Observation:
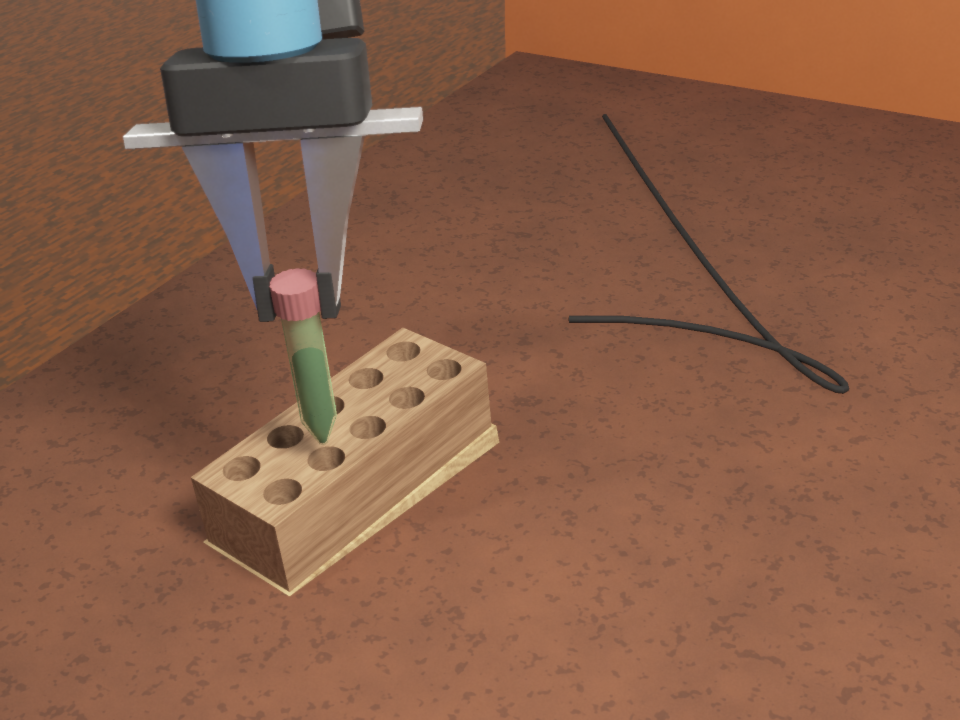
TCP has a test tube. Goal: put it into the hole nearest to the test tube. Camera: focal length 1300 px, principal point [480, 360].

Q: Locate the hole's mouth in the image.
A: [326, 458]
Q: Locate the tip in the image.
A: [323, 442]
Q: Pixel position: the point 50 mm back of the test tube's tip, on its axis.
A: [307, 357]
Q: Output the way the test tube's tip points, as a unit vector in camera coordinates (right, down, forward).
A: [0.07, 0.81, 0.59]
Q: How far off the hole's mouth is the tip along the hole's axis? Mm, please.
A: 10 mm
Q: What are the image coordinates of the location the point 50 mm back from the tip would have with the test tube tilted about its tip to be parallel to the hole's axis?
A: [307, 357]
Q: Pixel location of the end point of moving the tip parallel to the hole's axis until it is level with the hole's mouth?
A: [326, 458]
